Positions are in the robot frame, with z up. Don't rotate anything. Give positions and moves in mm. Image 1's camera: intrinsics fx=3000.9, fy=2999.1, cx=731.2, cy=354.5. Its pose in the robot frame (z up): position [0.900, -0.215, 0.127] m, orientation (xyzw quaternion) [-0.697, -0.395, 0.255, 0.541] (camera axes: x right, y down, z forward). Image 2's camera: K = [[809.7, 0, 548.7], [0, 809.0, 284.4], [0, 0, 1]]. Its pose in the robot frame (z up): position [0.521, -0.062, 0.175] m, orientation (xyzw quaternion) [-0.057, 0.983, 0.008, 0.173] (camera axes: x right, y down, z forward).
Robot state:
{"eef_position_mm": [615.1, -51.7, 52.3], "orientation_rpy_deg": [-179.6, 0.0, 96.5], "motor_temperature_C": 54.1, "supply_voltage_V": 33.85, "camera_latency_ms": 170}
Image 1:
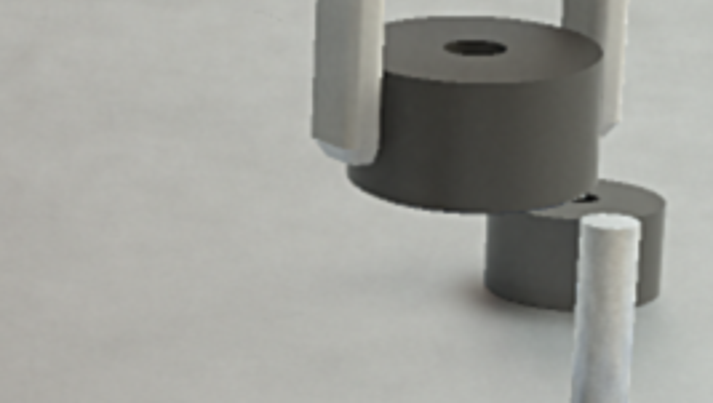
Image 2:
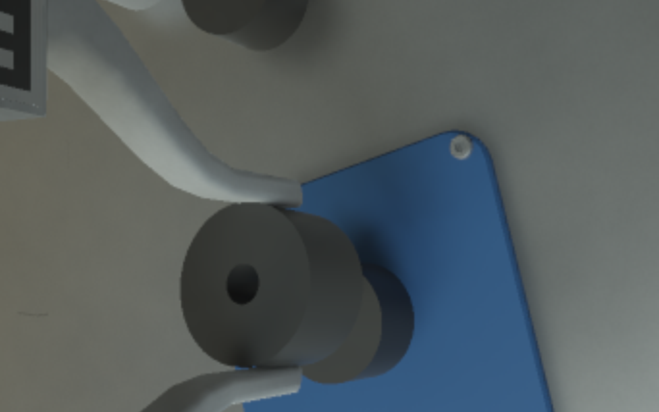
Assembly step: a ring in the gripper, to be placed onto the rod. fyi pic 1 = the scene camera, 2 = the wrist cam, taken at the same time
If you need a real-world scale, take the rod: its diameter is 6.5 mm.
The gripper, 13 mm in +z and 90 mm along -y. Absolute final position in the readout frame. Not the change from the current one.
[615.1, -141.7, 65.3]
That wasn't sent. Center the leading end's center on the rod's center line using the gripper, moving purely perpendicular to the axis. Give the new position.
[629.6, -42.3, 52.3]
